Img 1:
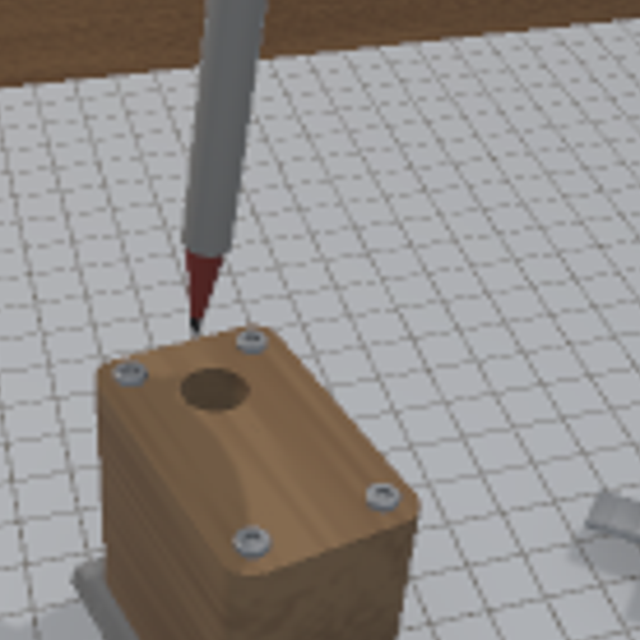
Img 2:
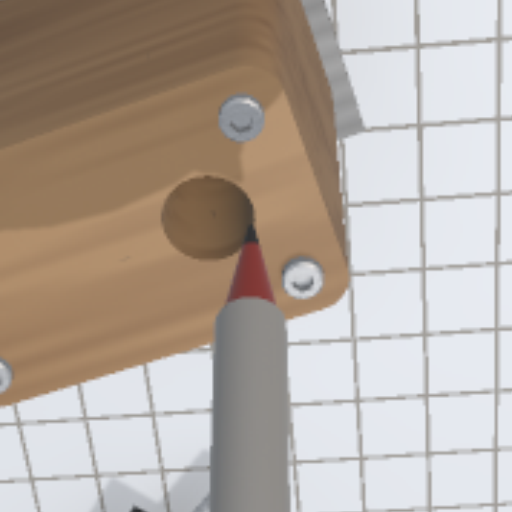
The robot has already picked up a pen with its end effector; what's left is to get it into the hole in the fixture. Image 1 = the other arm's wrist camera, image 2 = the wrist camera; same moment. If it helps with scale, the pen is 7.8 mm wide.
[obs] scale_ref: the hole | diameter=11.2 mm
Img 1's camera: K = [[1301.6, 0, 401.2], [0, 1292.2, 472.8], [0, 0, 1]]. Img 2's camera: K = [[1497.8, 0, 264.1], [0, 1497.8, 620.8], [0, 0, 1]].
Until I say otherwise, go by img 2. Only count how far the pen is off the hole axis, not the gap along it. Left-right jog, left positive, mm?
5.0 mm

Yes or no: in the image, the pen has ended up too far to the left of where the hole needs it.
No

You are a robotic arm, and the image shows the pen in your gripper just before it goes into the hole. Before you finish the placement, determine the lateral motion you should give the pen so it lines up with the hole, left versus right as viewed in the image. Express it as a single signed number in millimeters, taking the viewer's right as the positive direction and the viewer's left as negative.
-5.0 mm

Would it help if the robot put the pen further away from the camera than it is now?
Yes

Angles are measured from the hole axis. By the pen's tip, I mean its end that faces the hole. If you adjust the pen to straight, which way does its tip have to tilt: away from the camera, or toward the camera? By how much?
Away from the camera, 5 degrees
